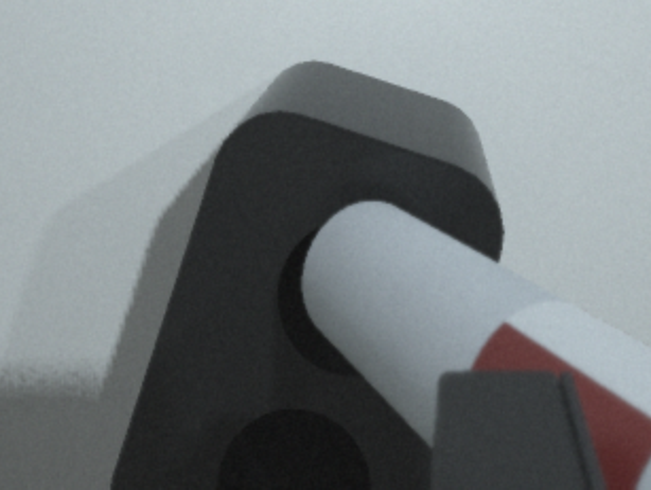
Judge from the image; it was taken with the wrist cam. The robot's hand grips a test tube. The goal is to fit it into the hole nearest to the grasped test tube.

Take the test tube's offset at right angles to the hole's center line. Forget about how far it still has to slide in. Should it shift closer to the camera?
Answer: No

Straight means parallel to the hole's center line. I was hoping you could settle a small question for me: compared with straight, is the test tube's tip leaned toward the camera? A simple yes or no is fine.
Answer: No

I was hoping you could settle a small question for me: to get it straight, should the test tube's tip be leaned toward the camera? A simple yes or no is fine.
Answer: Yes

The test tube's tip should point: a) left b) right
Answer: b
